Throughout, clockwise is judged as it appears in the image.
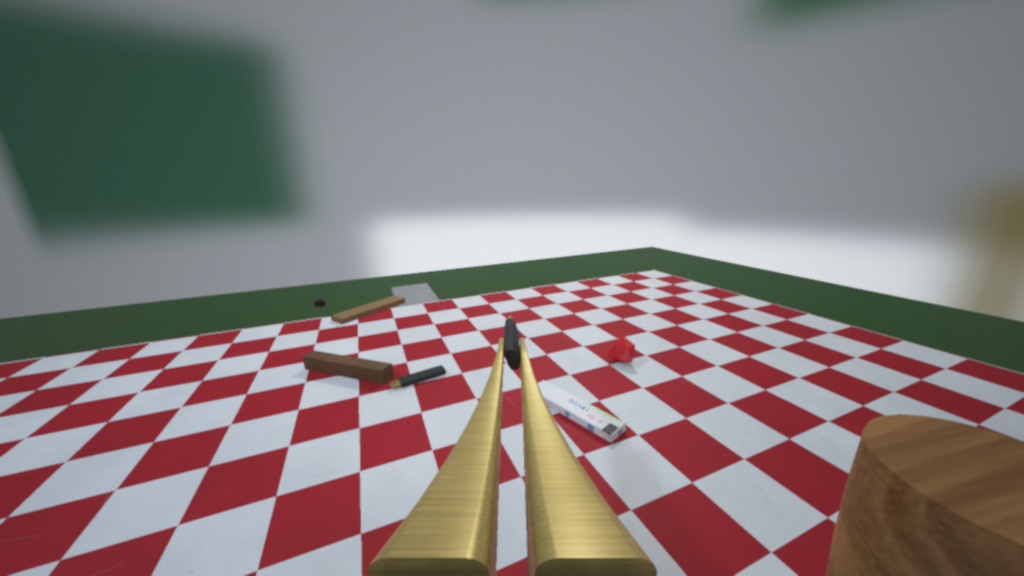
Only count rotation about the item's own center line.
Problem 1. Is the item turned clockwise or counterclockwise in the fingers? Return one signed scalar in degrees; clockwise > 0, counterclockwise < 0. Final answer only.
-22.7
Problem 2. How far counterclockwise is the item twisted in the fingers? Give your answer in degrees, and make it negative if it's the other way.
22.7
